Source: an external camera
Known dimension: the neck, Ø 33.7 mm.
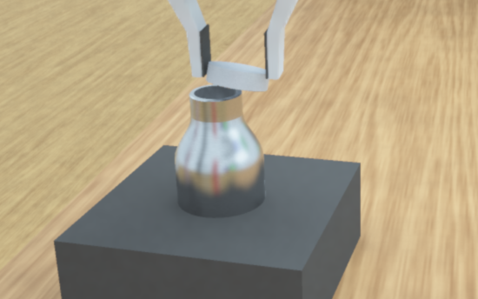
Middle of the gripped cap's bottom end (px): [236, 85]
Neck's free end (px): [215, 92]
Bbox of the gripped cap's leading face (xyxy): [205, 78, 267, 91]
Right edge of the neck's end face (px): [240, 90]
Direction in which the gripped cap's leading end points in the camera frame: [-0.18, 0.97, 0.14]
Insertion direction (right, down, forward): [0.00, 0.94, 0.34]
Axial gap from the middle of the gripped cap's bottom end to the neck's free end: 5.3 mm
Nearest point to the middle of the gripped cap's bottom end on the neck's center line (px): [215, 84]
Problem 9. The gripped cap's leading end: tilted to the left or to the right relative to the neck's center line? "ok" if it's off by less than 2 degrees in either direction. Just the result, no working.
Left
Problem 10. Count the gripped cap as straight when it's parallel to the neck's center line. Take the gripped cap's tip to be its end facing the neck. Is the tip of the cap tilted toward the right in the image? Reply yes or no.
no
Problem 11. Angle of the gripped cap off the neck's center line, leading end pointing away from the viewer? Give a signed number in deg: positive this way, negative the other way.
-10
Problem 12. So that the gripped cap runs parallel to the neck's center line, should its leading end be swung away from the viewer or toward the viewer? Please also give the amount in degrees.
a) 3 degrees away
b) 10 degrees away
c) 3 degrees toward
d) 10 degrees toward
b
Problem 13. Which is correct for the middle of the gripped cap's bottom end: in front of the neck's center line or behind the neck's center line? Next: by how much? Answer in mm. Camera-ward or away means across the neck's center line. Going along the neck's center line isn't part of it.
In front, 3.6 mm
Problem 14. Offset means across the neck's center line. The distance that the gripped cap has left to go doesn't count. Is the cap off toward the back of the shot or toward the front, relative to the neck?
Toward the front
